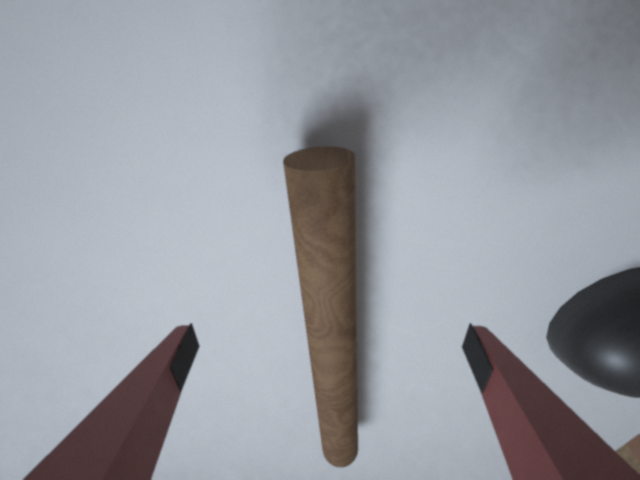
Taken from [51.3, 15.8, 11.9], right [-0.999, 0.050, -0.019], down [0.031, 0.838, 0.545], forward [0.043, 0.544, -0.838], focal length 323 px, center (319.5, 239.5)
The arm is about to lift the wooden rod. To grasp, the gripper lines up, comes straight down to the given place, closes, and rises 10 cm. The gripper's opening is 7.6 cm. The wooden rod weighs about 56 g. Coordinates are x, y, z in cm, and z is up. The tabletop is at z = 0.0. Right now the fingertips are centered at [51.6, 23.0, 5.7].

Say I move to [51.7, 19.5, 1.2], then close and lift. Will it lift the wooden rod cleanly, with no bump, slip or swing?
Yes

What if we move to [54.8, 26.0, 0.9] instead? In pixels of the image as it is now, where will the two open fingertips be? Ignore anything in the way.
[178, 299] and [342, 299]

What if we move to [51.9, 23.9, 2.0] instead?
[224, 277] and [417, 277]

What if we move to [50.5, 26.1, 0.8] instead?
[271, 297] and [437, 296]

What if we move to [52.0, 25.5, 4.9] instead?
[208, 367] and [429, 368]

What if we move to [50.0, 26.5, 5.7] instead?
[266, 403] and [491, 405]
